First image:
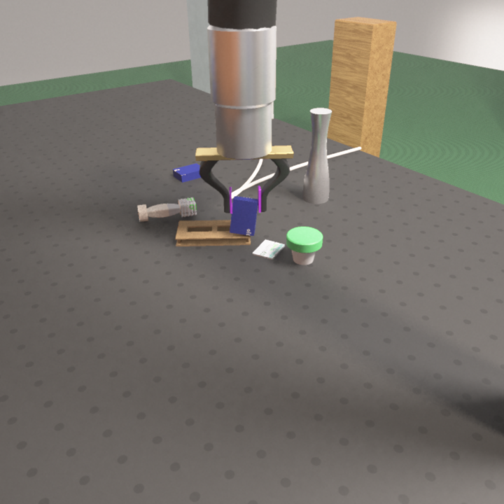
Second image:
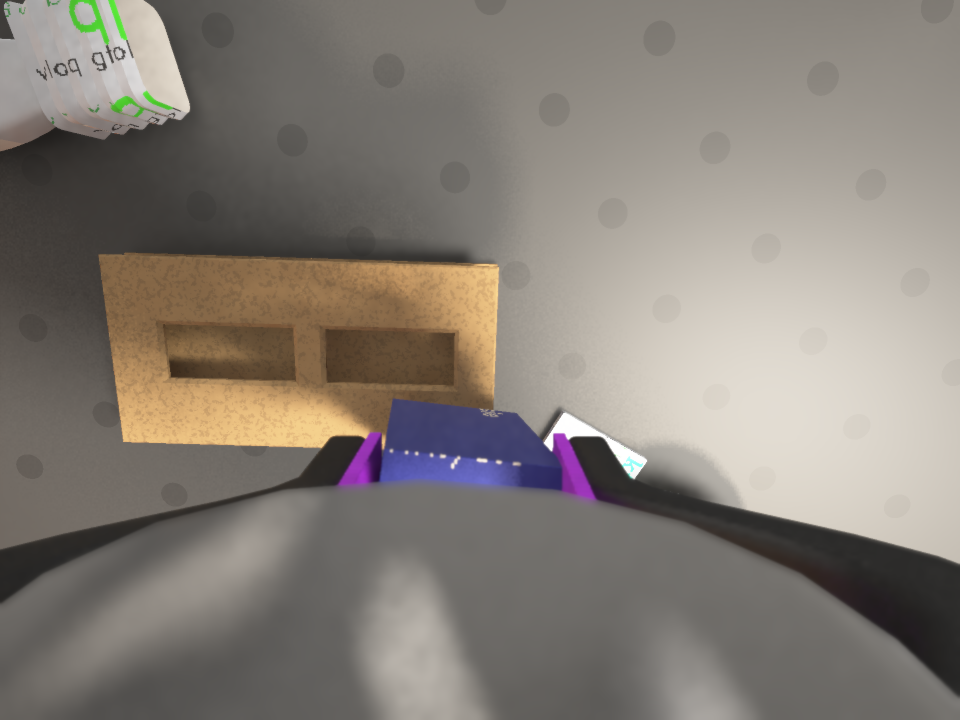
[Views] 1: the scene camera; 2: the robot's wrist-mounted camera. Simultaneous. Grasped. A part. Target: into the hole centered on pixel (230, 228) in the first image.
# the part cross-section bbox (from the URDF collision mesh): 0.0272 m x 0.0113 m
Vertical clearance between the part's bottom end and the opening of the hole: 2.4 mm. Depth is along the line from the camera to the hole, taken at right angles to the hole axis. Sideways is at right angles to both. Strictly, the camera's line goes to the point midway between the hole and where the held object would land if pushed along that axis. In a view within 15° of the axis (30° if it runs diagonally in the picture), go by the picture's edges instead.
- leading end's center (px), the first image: (242, 232)
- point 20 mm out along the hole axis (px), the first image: (229, 212)
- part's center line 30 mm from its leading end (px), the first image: (245, 207)
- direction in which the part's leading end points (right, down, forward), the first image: [-0.11, 0.91, 0.41]
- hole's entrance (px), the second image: (389, 359)
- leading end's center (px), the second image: (452, 430)
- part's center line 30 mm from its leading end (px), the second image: (465, 475)
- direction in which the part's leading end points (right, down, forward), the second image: [-0.13, -0.11, 0.99]
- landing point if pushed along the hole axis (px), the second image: (452, 427)
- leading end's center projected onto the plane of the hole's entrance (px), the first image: (242, 234)
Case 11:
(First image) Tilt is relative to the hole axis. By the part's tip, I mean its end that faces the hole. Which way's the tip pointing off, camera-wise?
Toward the camera.
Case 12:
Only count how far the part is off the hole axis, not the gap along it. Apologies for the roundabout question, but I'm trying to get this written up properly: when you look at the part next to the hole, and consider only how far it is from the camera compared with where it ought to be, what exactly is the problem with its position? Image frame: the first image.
It's too close to the camera
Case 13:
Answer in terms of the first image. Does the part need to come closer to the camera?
No.
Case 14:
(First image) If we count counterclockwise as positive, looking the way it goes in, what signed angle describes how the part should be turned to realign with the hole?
7°
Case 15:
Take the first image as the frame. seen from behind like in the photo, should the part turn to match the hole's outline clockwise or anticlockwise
anticlockwise
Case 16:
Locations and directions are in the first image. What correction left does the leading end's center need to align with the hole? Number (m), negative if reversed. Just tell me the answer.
0.014
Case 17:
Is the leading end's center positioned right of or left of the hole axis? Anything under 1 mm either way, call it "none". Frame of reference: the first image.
right
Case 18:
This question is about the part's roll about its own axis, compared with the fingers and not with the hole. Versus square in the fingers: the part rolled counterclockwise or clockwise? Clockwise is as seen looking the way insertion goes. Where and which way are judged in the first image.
clockwise
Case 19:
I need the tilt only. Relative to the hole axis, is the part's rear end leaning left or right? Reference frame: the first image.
right
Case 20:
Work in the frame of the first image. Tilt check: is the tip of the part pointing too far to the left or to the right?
left
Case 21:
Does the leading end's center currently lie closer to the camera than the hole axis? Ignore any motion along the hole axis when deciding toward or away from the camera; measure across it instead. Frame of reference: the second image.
no
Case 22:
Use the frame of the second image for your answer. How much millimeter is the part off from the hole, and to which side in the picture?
18 mm to the right
